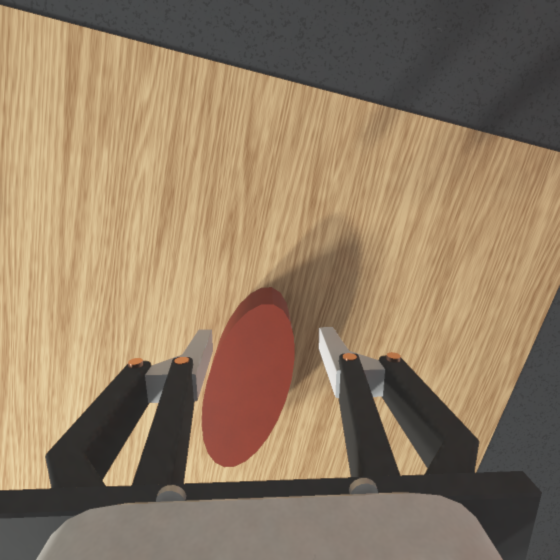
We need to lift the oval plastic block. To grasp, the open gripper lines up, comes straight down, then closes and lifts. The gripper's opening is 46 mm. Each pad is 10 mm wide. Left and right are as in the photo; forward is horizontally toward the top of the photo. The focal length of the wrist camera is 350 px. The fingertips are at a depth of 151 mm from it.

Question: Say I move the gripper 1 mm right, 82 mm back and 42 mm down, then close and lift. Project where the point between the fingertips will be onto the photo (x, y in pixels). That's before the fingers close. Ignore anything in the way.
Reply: (269, 433)

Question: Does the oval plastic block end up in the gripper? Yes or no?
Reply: No

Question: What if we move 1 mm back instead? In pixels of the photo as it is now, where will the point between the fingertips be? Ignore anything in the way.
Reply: (266, 340)

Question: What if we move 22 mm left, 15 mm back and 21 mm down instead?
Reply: (223, 350)

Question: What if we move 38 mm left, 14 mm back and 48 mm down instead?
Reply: (199, 326)

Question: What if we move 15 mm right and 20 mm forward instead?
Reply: (300, 293)

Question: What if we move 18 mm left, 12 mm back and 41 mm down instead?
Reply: (233, 327)

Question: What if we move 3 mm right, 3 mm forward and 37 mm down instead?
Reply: (271, 304)

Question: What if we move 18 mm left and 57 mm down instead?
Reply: (234, 298)
